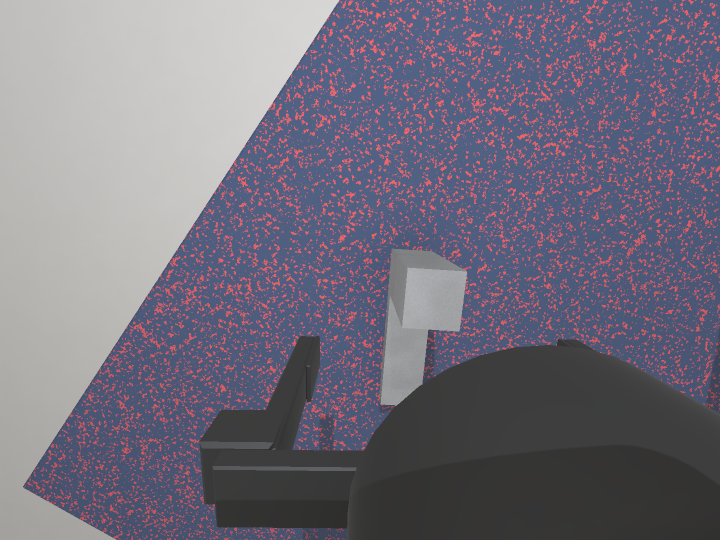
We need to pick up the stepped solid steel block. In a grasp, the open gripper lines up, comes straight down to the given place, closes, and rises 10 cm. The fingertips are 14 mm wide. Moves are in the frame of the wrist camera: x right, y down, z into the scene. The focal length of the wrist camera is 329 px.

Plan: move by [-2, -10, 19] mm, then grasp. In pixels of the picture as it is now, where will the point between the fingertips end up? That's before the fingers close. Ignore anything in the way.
[424, 323]

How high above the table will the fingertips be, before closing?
66 mm

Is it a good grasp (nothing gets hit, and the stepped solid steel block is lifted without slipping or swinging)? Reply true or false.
true

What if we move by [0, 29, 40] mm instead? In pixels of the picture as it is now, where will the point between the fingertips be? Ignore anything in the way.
[422, 384]

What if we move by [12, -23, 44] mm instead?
[440, 294]

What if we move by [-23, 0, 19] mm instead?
[383, 342]

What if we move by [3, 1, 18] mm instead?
[435, 344]
